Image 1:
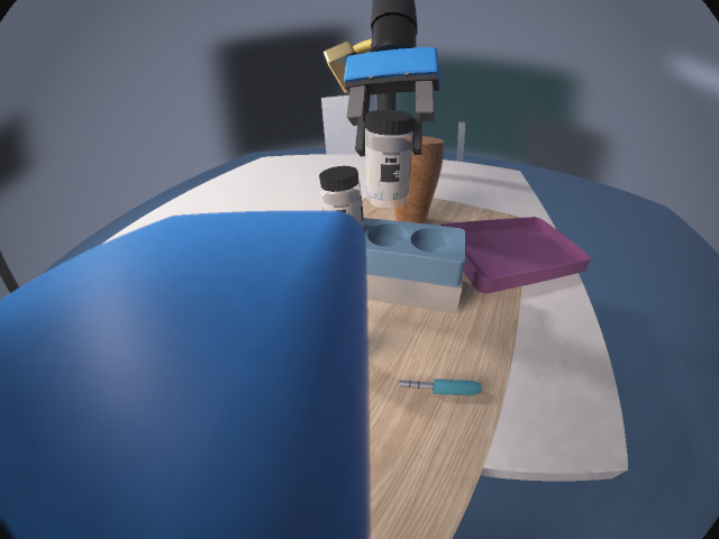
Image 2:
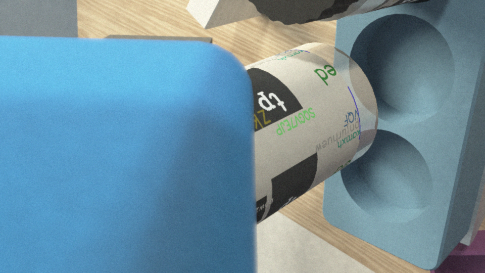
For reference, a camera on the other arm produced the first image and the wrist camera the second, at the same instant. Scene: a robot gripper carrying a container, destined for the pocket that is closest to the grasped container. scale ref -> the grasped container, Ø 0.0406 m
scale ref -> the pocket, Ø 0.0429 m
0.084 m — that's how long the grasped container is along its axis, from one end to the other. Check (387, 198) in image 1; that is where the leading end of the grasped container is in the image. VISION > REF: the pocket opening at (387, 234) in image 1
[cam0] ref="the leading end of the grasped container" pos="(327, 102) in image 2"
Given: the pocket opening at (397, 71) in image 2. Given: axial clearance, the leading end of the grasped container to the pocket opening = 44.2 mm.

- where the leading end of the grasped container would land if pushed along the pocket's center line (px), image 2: (392, 73)
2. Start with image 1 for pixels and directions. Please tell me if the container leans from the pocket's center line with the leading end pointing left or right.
left
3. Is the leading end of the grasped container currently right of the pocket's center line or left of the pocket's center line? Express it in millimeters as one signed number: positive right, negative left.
1.0
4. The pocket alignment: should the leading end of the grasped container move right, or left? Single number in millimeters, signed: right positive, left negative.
-1.0
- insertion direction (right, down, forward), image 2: [0.70, -0.31, 0.64]
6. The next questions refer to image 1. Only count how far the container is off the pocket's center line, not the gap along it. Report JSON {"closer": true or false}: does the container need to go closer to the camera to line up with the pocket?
{"closer": false}
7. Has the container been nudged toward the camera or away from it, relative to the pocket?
Toward it
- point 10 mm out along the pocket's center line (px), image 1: (387, 226)
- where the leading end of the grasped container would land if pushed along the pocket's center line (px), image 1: (388, 235)
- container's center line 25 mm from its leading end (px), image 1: (387, 176)
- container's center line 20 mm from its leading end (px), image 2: (284, 124)
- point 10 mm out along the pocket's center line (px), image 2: (384, 76)
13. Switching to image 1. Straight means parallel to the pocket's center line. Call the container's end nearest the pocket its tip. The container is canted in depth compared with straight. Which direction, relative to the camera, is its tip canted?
Away from the camera
